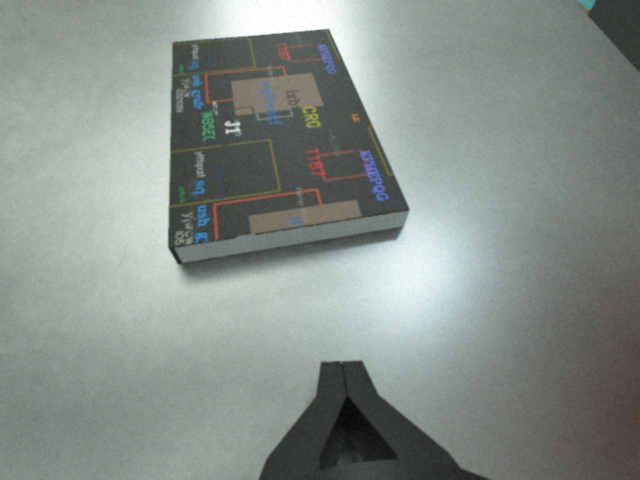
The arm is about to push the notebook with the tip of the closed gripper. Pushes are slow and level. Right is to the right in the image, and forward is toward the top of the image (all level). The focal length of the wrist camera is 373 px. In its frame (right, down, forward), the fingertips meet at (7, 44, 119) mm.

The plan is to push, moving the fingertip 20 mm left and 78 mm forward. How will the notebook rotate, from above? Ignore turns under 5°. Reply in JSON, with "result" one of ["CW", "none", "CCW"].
{"result": "none"}
